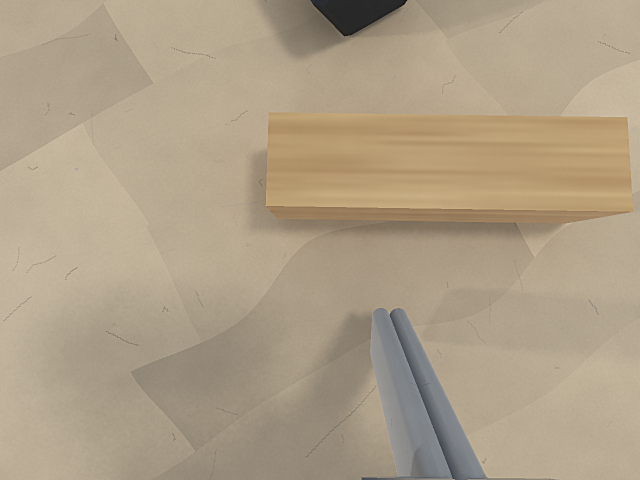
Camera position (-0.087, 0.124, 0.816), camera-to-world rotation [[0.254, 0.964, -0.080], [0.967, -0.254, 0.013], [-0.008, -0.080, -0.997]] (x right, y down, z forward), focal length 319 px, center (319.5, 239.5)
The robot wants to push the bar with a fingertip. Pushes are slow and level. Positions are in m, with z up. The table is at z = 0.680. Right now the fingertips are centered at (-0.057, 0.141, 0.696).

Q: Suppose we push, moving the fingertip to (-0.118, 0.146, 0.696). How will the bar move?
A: It slides, and turns clockwise by about 20° (seen from above).
